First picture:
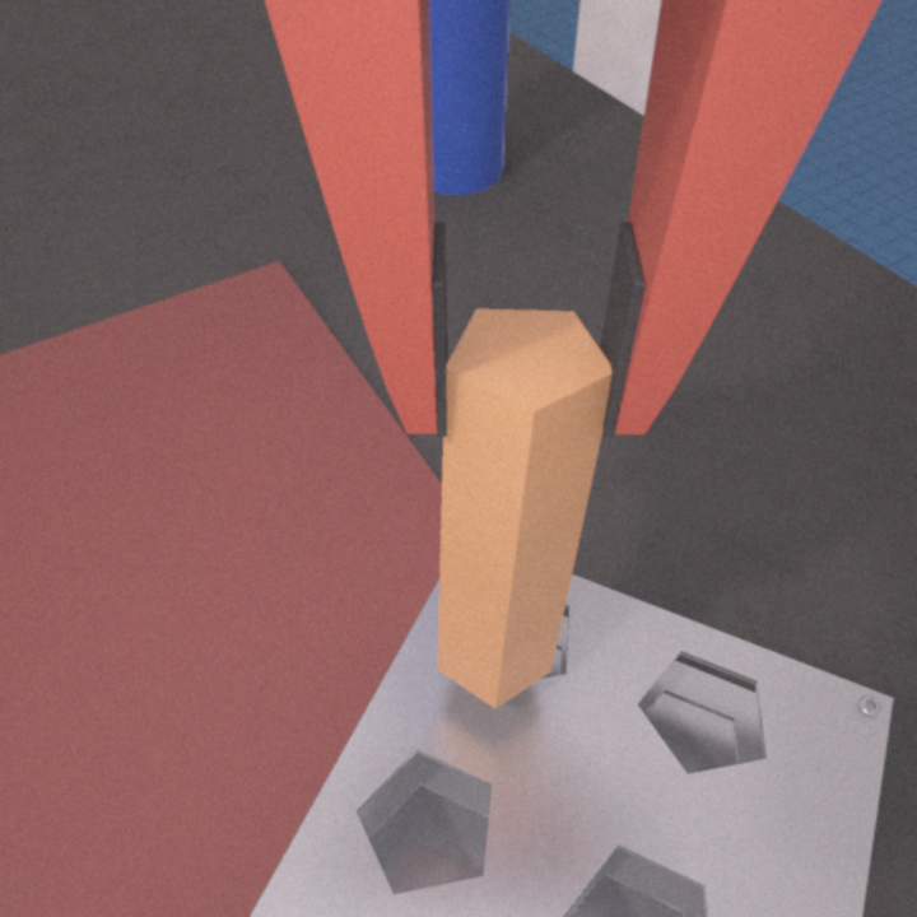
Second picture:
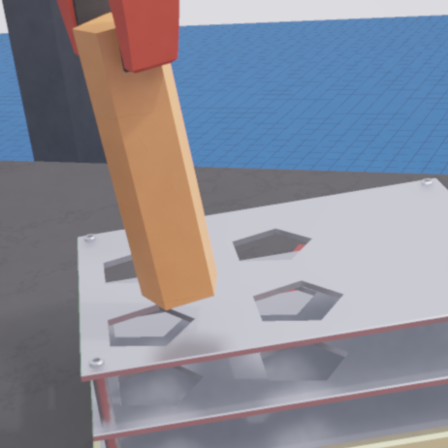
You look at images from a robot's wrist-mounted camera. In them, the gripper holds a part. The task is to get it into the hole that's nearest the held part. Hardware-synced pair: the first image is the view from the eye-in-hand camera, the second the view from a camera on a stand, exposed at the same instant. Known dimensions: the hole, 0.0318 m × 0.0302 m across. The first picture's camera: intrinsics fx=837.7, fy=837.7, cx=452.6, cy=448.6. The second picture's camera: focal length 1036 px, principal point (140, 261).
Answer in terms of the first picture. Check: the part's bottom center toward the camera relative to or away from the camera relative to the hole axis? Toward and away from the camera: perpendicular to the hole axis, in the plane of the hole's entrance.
toward
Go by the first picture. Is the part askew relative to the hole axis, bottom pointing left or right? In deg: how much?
left, 1.5 degrees
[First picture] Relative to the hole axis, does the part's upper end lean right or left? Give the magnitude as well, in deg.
right, 1.5 degrees
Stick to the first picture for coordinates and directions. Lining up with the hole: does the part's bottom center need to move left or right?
right
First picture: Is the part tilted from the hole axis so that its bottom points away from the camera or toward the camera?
toward
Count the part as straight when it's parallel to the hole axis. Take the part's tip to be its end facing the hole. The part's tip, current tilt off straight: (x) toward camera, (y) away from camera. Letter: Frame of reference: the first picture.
x
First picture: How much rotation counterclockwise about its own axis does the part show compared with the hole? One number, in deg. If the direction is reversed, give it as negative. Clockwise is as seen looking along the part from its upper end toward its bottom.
24.9
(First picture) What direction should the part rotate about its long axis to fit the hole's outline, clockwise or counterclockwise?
clockwise
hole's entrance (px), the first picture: (516, 633)
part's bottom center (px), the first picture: (493, 654)
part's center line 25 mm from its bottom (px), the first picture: (500, 594)
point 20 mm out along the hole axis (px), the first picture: (520, 593)
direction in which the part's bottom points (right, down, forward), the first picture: [-0.03, 0.70, 0.71]
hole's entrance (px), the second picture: (147, 326)
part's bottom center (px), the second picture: (182, 289)
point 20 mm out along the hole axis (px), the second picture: (138, 274)
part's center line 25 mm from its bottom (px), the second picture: (166, 222)
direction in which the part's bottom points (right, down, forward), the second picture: [0.23, 0.89, 0.40]
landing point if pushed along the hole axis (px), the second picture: (187, 321)
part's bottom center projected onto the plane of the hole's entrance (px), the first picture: (492, 676)
